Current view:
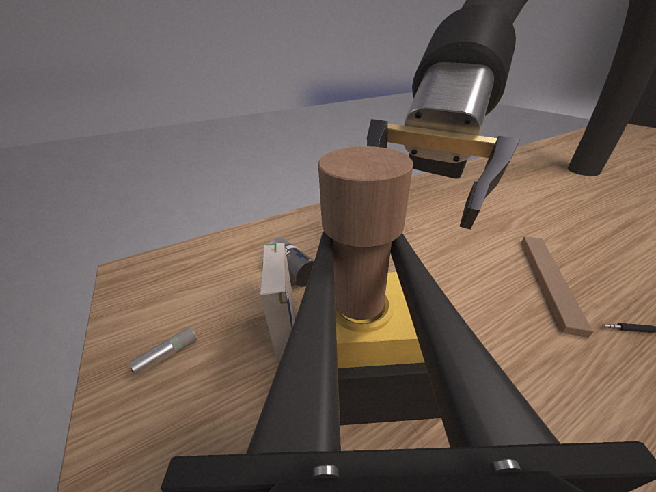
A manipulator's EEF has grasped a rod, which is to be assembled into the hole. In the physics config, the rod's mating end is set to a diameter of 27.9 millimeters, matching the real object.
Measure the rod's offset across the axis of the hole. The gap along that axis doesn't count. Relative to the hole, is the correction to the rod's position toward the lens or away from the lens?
Away from the lens
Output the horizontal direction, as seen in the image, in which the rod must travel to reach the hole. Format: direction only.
right
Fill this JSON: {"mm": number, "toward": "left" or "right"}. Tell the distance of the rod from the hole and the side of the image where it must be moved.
{"mm": 1.4, "toward": "right"}
